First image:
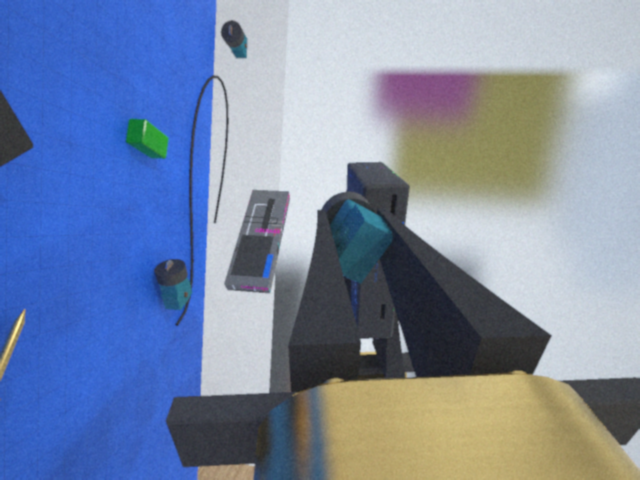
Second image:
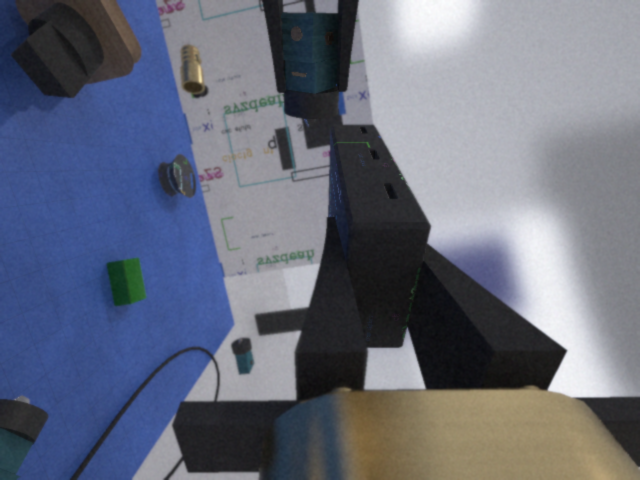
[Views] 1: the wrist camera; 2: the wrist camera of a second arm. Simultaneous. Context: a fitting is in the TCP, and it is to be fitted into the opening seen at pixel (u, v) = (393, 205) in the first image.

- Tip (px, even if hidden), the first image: [343, 212]
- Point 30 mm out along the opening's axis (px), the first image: [412, 228]
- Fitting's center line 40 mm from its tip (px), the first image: [360, 248]
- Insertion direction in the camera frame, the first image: [-0.06, -0.43, 0.90]
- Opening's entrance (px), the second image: [363, 129]
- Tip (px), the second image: [310, 125]
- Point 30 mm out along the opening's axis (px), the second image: [369, 61]
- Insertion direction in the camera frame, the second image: [0.00, 0.82, 0.57]
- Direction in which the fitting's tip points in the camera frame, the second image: [-0.02, 0.82, 0.57]
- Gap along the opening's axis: 2.9 mm
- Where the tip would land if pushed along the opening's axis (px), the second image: [310, 131]
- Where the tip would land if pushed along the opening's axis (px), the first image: [342, 210]

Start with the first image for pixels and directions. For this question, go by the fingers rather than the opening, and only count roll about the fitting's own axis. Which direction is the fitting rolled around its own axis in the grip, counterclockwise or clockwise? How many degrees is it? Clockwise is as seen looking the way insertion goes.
Clockwise, 30.8 deg

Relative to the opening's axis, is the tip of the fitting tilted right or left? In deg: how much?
Left, 1.2 deg

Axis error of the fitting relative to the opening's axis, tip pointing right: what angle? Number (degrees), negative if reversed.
-1.2

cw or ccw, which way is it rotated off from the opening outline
cw

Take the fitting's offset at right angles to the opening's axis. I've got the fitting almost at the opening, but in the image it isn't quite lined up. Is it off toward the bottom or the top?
bottom

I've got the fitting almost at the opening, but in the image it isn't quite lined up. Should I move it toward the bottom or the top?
top

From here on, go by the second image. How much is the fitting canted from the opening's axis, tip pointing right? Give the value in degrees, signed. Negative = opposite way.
-1.2

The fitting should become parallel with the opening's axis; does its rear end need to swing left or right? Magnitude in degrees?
Left, 1.2 deg
